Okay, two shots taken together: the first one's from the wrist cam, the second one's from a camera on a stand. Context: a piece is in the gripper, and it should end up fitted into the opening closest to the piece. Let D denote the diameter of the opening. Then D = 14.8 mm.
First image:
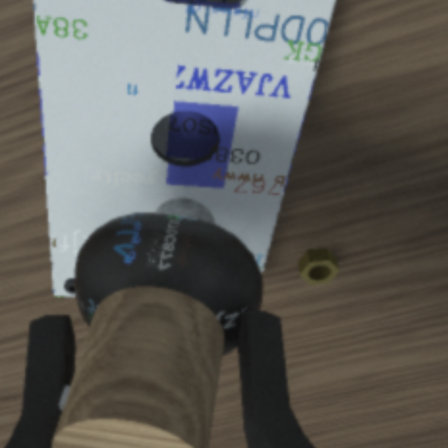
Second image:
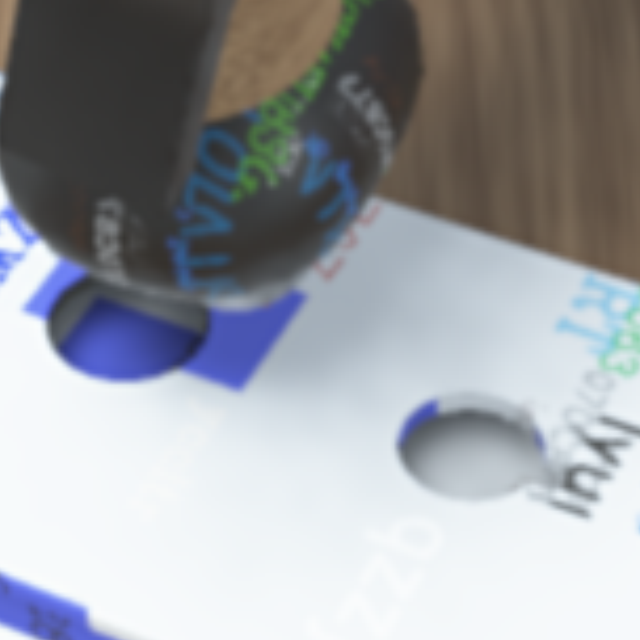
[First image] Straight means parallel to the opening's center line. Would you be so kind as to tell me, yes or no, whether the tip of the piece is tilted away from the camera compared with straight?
Yes
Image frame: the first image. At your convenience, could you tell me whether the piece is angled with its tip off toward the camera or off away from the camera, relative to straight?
Away
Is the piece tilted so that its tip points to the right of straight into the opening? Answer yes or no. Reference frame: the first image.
yes
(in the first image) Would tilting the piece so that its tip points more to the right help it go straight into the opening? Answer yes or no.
no
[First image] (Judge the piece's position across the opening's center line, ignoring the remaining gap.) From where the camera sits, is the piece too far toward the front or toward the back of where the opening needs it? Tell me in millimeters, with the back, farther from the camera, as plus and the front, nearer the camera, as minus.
+11 mm
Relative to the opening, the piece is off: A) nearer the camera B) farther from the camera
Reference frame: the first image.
B
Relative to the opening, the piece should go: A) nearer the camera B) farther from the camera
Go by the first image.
A
